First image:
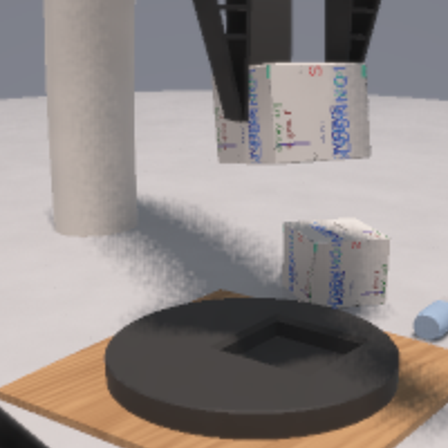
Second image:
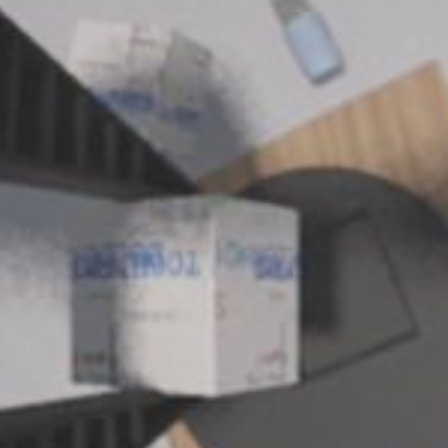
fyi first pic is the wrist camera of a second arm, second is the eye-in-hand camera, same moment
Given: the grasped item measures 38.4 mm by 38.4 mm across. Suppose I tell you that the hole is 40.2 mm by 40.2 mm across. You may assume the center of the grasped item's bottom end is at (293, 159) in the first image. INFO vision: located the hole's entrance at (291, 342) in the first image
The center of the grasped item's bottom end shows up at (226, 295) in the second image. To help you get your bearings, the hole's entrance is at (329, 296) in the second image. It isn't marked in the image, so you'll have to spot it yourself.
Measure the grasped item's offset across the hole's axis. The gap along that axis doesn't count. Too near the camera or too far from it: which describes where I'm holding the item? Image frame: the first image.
Too far from it.

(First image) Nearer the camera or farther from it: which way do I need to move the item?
Nearer the camera.

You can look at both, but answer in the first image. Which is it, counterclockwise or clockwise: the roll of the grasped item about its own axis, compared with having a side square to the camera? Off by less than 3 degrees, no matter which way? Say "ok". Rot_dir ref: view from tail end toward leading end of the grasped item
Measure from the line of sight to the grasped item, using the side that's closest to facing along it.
Counterclockwise

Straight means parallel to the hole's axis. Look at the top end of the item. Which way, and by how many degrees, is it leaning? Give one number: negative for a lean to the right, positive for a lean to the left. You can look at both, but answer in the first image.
+5°

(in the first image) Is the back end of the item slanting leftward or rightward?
It slants leftward.

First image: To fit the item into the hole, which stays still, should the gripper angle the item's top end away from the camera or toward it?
Angle the top end 7 degrees toward the camera.

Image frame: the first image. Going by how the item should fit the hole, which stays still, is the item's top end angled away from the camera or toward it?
The top end is angled 7 degrees away from the camera.

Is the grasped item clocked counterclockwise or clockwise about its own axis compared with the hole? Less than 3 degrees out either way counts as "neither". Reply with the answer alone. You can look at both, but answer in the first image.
Clockwise

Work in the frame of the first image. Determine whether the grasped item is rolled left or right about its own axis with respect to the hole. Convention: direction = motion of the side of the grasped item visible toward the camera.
Left

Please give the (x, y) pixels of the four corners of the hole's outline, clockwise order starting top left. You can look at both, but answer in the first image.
(216, 346), (277, 316), (363, 339), (307, 373)

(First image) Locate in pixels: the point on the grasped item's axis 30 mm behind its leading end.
(287, 76)

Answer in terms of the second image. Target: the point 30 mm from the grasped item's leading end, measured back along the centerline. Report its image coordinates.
(145, 295)

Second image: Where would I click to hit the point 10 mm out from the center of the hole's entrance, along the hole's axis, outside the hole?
(319, 296)

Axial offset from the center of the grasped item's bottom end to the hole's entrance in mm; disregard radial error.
70 mm

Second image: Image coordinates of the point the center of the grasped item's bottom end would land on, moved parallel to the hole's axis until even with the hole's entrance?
(323, 296)

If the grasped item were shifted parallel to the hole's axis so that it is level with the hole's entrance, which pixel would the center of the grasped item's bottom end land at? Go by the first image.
(288, 340)

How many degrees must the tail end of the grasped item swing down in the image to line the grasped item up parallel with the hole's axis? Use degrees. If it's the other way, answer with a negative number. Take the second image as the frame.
0
